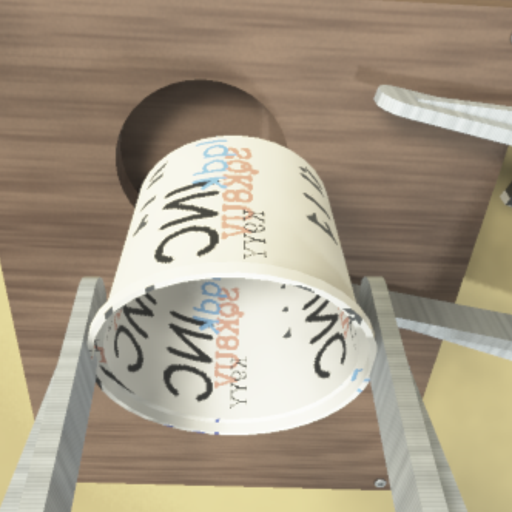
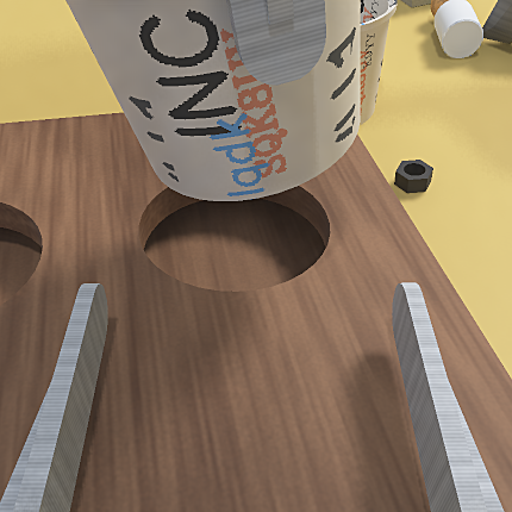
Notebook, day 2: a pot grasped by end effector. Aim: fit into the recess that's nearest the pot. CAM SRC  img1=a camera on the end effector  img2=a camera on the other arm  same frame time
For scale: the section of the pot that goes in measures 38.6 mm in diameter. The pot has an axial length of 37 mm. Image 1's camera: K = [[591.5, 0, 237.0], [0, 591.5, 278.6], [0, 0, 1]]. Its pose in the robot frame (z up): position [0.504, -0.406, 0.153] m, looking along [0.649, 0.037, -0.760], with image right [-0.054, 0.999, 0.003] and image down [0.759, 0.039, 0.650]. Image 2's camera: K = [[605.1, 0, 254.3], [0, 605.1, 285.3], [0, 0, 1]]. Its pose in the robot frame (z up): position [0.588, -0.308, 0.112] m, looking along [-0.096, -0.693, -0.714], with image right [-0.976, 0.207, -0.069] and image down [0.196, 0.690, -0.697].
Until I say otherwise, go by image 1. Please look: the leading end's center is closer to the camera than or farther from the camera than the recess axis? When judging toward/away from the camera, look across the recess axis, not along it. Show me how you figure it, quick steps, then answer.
Image 1: leading end at (233, 215), recess at (202, 166)
Image 2: leading end at (252, 131), recess at (234, 223)
Let g be the gap along the axis, d the offset away from image 1's camera, and s the offset to the right in image 1
s ≈ 7.3 mm
In image 1 it looks 9.0 mm out along the axis: 0.42 g + 0.9 d - 0.05 s = 9.0
In image 2 it looks 16.7 mm out along the axis: 0.78 g - 0.11 d - 0.62 s = 16.7
Solving: g = 26.9 mm, d = -2.2 mm
=> closer
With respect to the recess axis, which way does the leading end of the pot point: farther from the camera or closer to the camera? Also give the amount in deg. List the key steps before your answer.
Leading end at (233, 215)
30 mm back along its center line: (231, 334)
If it were straight, that would be at (233, 306)
The difference has a component of 31.5 px farther from the camera
At about 4.63 px/mm, that's 31.5 / 4.63 = 6.8 mm
Its back end leans asin(6.8 / 30) = 13° that way, so its leading end points closer to the camera
=> closer, 13°
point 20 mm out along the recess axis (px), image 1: (198, 206)
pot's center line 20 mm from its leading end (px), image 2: (226, 24)
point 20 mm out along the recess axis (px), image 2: (234, 144)
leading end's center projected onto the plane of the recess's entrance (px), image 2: (251, 244)
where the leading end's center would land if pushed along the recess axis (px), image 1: (233, 159)
